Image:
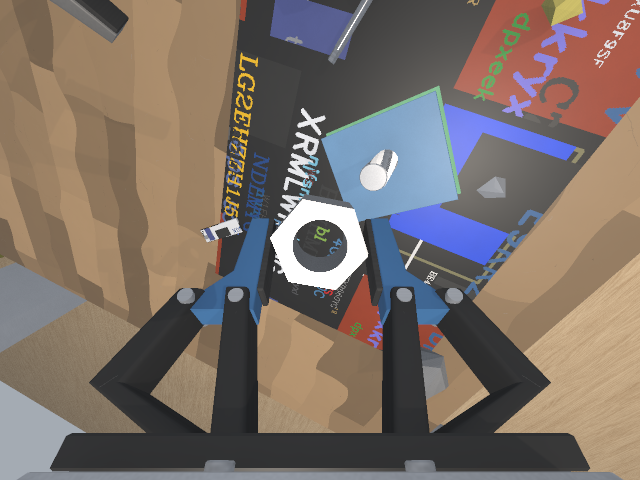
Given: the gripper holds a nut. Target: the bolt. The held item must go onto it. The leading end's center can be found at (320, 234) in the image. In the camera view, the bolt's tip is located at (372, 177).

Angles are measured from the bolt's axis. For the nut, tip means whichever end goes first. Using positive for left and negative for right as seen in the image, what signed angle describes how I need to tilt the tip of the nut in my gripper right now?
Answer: -21°

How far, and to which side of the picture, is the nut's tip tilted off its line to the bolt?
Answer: 21° to the left

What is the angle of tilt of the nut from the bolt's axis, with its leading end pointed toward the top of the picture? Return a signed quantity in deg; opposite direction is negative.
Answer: -13

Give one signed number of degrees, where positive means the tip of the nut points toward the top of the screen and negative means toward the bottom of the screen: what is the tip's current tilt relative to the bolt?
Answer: -13

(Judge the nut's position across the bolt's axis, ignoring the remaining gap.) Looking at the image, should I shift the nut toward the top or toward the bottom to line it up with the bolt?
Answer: Shift it toward the top of the image.

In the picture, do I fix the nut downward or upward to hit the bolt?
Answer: Fix it upward in the picture.
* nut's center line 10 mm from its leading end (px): (320, 241)
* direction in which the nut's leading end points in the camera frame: [0.00, -0.28, 0.96]
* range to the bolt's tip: 19.0 cm
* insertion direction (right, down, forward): [0.37, -0.45, 0.81]
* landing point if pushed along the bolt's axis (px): (366, 181)
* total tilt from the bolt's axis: 25°
